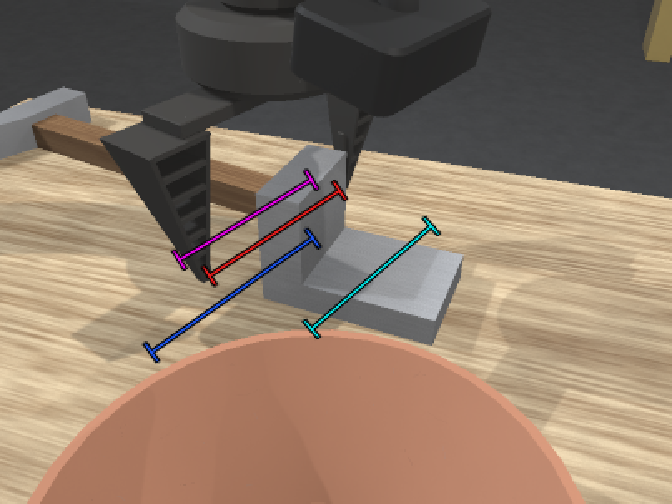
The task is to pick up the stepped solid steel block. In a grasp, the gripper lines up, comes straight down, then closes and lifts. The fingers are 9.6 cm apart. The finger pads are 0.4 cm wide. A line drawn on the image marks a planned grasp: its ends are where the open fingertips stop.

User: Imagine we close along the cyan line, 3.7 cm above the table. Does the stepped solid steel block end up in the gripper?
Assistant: No
